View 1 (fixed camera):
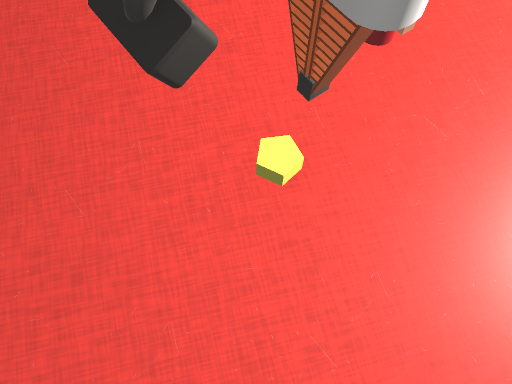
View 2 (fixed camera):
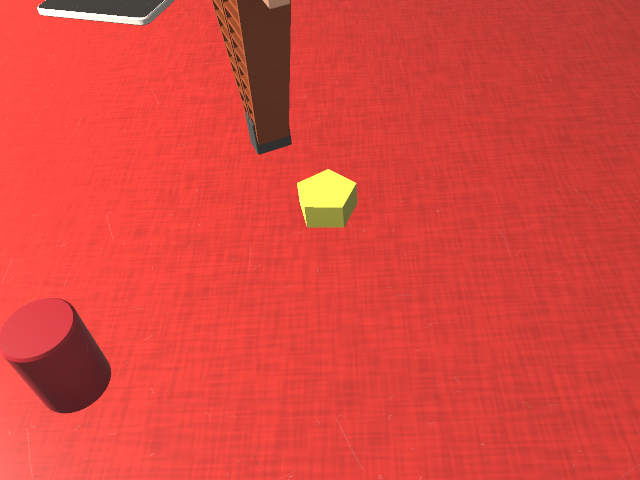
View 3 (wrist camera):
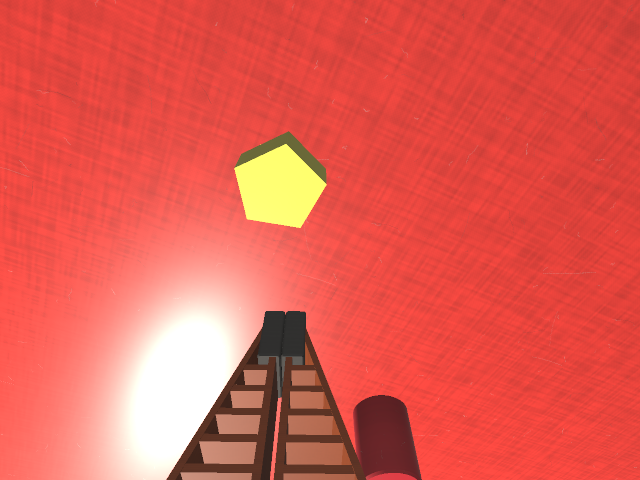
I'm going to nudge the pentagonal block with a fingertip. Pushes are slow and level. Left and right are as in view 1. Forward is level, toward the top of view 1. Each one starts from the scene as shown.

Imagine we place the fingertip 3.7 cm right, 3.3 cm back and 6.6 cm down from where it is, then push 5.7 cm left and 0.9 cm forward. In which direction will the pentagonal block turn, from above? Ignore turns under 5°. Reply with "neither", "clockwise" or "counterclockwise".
neither

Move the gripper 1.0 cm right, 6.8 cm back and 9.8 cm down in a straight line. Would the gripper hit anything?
Yes
